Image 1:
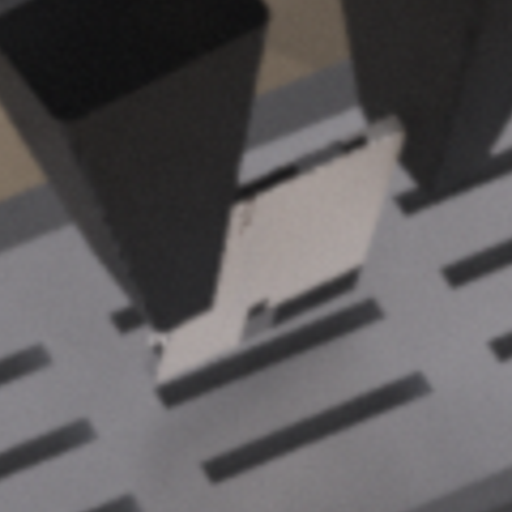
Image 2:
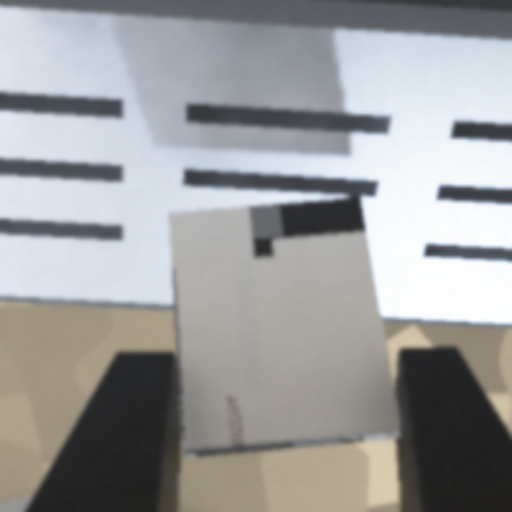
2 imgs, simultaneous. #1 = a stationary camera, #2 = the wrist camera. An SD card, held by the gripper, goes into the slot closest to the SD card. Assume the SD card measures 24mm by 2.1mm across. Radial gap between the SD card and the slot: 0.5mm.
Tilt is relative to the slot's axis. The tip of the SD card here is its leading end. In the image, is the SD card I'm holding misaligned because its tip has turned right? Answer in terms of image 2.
No

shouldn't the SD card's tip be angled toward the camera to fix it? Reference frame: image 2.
no

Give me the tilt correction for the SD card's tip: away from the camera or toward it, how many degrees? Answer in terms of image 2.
Away from the camera, 12°

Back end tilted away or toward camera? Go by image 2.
away

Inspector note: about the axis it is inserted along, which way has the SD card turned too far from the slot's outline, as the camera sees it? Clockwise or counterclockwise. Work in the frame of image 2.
counterclockwise

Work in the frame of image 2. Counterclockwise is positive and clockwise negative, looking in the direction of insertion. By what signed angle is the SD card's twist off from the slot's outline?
+6°

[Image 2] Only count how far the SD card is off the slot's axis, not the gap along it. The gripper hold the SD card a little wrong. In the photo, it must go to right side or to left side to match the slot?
Right side

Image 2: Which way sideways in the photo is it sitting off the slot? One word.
left
